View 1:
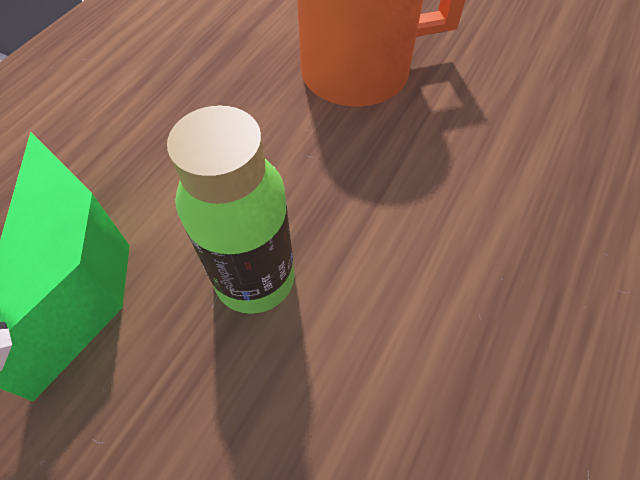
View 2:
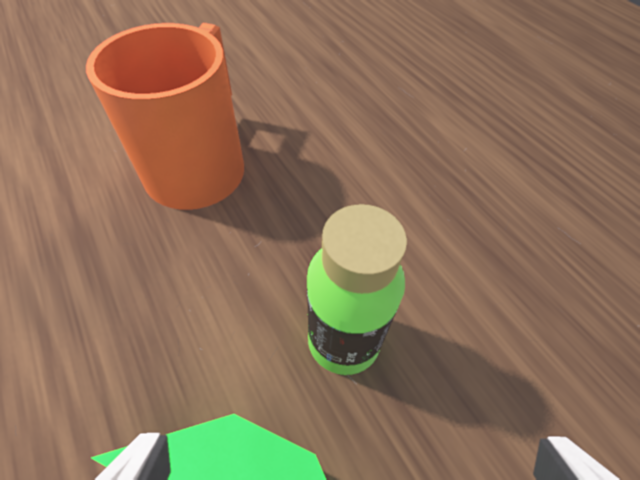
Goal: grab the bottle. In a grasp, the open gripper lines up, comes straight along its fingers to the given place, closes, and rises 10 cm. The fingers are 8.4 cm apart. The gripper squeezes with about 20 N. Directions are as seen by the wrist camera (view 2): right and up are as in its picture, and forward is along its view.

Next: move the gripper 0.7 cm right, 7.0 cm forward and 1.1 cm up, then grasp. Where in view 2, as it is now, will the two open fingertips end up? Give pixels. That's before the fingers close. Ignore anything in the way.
(252, 332) and (458, 334)

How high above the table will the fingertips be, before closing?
4.7 cm

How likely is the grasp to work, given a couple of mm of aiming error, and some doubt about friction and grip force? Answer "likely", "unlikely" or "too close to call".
unlikely
